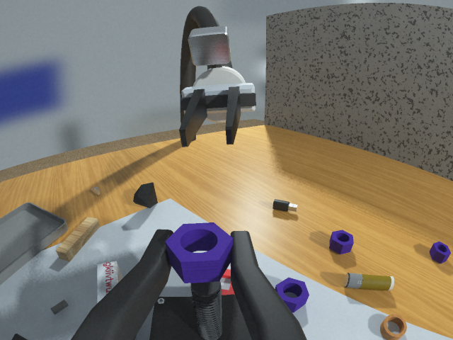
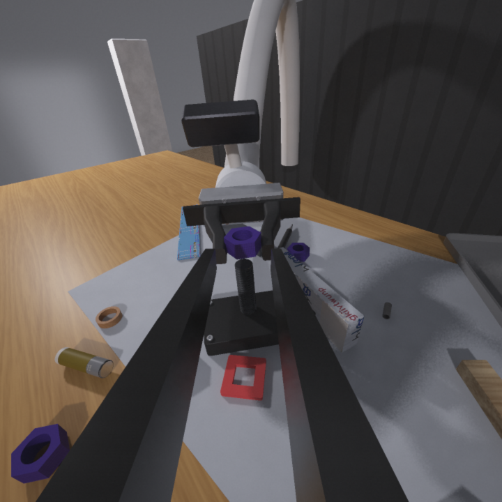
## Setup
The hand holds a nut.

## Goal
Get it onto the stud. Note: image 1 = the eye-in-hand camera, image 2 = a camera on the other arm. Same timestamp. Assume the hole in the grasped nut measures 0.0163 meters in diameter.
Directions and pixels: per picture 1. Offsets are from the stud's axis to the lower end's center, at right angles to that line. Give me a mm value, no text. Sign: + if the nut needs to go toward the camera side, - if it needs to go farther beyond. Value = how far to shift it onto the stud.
1.2
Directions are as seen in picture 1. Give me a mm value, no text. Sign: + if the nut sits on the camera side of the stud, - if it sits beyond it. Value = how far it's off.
-1.2
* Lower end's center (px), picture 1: (200, 262)
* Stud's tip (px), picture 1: (205, 283)
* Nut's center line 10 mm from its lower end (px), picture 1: (199, 246)
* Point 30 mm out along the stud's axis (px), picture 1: (201, 239)
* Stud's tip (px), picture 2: (243, 263)
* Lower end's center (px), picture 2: (243, 249)
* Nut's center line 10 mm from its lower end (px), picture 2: (242, 238)
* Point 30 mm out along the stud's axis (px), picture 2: (240, 233)
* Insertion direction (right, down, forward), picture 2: [0.07, 0.83, 0.56]
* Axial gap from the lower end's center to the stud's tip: 15.2 mm
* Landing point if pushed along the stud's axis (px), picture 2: (245, 264)
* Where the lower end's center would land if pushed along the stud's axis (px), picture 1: (202, 282)
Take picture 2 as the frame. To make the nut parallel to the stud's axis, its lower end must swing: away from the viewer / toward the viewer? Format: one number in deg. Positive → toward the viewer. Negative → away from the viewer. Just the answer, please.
0
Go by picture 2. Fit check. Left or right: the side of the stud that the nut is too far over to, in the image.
Right
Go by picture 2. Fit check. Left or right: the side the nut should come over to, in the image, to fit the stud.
Left
